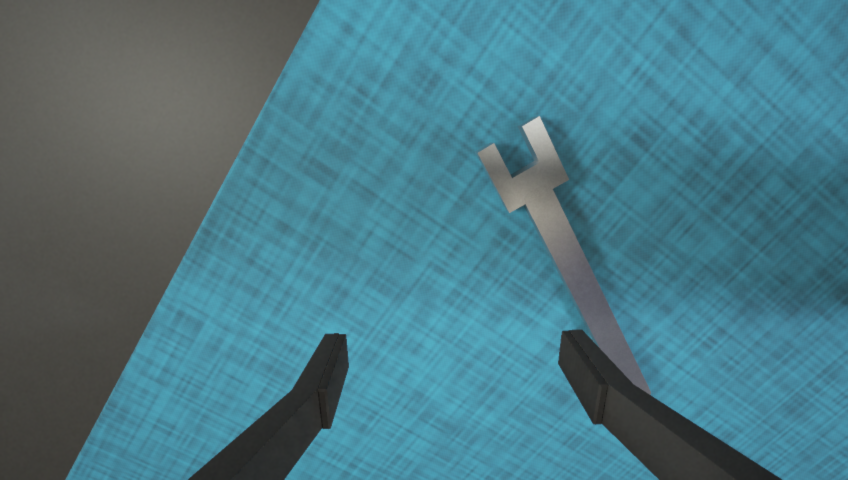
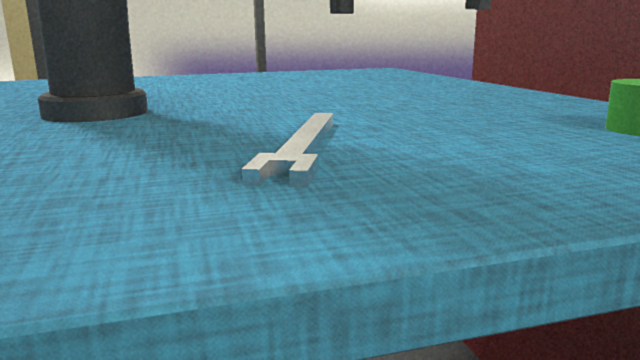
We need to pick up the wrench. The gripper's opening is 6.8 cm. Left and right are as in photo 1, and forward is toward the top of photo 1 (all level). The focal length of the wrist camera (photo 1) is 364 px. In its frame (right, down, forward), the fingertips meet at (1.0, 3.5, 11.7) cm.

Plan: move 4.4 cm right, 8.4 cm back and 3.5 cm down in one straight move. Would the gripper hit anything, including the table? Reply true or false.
false

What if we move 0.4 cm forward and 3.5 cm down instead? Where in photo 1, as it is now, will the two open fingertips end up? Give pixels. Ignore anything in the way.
(363, 291) and (528, 289)

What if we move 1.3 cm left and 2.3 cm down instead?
(326, 314) and (504, 312)
